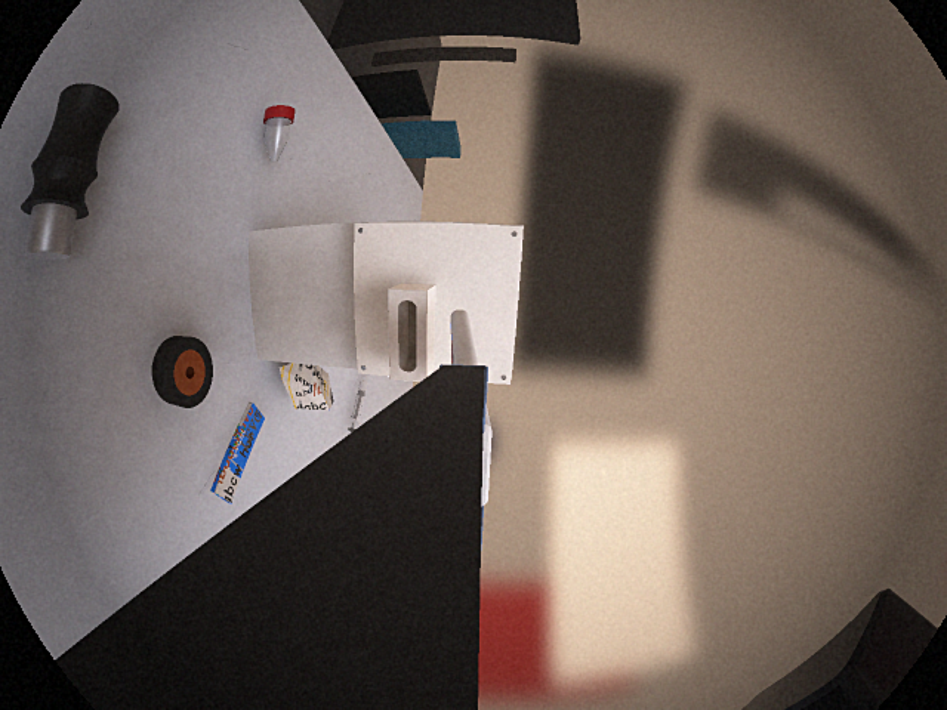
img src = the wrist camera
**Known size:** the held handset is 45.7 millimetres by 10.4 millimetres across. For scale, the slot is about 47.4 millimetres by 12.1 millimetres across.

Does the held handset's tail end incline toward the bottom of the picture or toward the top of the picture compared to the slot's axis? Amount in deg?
Down, 10°

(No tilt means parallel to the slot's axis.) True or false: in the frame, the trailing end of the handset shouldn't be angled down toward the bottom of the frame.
True

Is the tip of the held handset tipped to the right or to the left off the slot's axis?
Left

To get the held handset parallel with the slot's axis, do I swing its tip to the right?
Yes

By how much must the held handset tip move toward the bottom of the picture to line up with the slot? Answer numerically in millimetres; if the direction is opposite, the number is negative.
-2.5

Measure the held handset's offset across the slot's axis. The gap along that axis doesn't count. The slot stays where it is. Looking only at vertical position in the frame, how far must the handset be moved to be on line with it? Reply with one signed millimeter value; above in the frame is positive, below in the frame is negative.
+2.5 mm

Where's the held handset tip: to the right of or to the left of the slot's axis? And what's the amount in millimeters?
Right, 34.4 mm

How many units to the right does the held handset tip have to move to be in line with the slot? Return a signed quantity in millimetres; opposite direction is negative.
-34.4

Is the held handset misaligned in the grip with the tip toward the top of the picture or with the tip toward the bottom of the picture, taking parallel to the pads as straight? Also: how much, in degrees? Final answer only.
Up, 9°

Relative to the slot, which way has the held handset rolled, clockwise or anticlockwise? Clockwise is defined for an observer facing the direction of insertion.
Anticlockwise

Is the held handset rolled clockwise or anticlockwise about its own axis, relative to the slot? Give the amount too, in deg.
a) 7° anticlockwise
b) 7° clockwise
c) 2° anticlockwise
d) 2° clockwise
c

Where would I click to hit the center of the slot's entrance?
(407, 337)

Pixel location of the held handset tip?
(459, 344)

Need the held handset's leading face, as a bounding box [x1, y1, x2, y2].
[452, 311, 466, 374]

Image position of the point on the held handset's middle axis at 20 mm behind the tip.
(461, 360)

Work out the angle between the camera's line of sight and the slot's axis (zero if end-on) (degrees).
21°

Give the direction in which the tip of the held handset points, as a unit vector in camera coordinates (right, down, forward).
[-0.12, -0.46, 0.88]

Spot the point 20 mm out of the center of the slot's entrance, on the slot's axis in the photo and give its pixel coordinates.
(399, 346)

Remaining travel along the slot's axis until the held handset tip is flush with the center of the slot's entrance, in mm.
Hard to tell from this far: roughly 0 to 16 mm. A closer look would help.

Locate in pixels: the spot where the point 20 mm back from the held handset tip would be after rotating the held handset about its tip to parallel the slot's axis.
(456, 354)

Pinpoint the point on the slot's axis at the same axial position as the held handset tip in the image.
(404, 340)

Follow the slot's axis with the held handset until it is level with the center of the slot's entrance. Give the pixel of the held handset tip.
(460, 341)

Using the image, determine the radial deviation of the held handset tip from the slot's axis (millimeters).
34.4 mm
